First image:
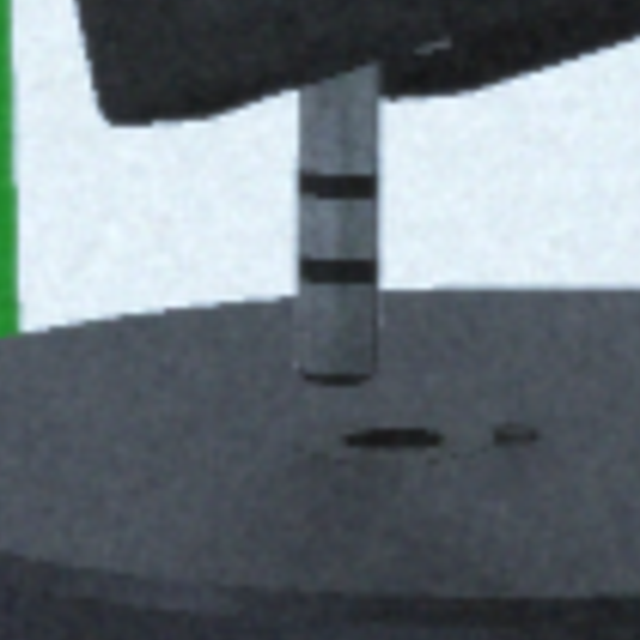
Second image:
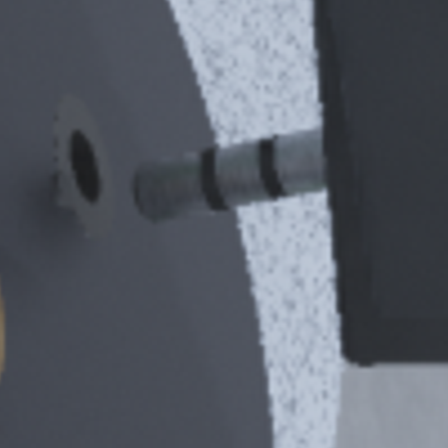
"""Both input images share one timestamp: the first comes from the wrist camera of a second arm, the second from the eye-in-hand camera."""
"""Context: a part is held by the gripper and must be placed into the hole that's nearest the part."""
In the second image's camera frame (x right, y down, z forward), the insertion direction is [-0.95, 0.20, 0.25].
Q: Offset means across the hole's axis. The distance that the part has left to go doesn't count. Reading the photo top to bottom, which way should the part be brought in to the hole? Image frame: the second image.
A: Toward the top
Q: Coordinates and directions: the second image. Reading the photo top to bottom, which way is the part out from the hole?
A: Toward the bottom
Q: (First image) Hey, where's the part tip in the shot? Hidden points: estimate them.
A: (336, 380)
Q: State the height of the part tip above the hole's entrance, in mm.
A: 1.9 mm
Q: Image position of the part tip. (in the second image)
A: (140, 194)
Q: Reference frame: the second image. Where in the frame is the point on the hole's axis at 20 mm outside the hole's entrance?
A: (426, 86)
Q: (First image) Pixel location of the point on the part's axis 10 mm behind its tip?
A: (339, 137)
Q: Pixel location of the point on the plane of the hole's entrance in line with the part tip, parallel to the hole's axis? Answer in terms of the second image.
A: (109, 201)
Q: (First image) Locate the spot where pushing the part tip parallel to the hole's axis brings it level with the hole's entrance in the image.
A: (337, 427)
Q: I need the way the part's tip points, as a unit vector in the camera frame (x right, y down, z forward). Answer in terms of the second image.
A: [-0.94, 0.16, 0.28]
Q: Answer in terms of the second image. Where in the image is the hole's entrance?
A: (84, 166)
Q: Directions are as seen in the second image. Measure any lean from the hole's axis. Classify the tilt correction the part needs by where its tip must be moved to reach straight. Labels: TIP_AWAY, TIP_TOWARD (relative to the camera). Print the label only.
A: TIP_TOWARD
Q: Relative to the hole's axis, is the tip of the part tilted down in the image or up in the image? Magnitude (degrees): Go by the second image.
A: Up, 2 deg
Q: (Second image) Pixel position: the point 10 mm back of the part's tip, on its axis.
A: (308, 161)
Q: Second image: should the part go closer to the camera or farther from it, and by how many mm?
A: closer to the camera, 2.7 mm
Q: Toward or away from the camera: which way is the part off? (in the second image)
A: Away from the camera
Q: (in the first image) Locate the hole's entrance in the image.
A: (394, 440)
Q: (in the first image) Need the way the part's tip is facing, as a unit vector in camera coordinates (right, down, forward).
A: [-0.02, 1.00, -0.09]
